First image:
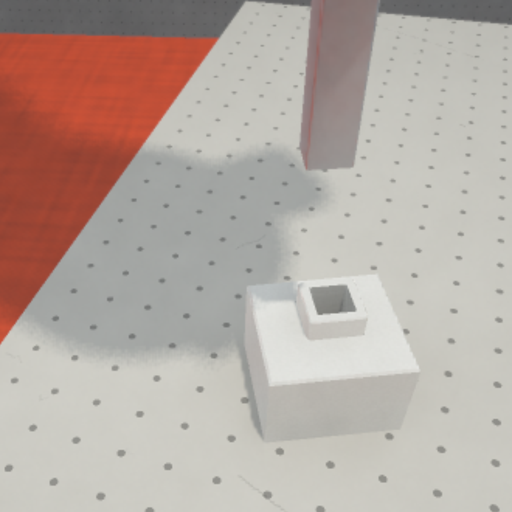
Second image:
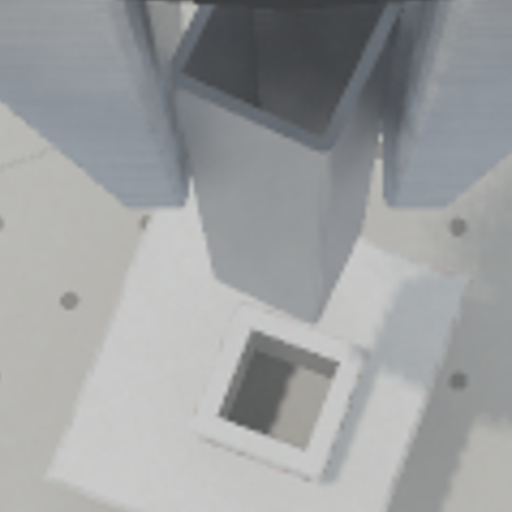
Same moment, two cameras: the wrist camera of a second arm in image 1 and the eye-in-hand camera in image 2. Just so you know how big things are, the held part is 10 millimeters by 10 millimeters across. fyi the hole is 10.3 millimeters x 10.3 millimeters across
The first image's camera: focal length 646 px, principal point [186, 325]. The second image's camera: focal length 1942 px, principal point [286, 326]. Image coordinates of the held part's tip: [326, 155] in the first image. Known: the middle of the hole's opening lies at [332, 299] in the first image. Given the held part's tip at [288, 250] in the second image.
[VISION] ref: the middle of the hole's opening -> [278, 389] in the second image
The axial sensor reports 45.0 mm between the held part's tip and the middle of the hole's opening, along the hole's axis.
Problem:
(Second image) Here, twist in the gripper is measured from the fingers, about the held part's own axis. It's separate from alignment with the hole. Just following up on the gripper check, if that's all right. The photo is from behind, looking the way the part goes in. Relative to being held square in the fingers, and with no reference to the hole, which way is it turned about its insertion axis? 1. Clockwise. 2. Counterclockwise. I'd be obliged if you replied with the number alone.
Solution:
1
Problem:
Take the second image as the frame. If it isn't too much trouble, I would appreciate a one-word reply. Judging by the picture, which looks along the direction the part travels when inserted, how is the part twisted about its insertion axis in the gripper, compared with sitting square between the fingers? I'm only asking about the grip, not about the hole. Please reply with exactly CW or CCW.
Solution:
CW
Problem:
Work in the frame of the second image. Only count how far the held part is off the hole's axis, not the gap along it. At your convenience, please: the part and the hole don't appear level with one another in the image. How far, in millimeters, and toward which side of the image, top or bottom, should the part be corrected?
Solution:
Toward the bottom, 7.7 mm
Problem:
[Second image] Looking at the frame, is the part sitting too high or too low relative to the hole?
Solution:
Too high
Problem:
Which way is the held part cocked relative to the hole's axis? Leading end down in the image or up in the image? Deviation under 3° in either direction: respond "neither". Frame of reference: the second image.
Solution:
neither
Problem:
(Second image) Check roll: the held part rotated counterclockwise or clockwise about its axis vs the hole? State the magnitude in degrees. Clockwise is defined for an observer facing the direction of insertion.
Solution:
4° clockwise
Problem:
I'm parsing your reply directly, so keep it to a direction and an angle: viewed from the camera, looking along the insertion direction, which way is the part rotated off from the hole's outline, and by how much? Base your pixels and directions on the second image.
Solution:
clockwise 4°
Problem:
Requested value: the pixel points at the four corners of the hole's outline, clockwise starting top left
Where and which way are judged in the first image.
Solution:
[308, 287], [346, 284], [357, 311], [317, 315]
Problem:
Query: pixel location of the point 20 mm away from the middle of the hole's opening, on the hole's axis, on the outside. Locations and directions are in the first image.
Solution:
[342, 239]
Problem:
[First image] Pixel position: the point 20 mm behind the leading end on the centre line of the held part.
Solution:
[337, 63]
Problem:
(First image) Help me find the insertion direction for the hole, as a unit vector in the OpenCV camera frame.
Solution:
[0.04, 0.69, 0.73]
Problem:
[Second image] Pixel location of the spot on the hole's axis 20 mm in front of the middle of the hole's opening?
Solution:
[277, 370]
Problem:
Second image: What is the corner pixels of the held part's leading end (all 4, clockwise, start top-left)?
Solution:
[260, 174], [365, 222], [316, 327], [210, 277]
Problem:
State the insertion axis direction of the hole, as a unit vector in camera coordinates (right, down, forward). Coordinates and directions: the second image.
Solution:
[0.00, 0.13, 0.99]
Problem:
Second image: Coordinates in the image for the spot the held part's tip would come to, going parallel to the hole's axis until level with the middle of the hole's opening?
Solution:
[288, 318]
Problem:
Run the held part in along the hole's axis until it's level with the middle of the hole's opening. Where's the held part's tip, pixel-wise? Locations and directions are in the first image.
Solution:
[305, 306]
